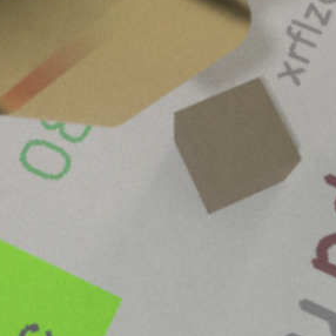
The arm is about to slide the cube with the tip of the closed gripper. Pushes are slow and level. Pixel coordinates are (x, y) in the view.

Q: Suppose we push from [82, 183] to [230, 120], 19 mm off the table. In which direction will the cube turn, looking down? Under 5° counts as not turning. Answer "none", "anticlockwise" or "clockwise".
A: clockwise
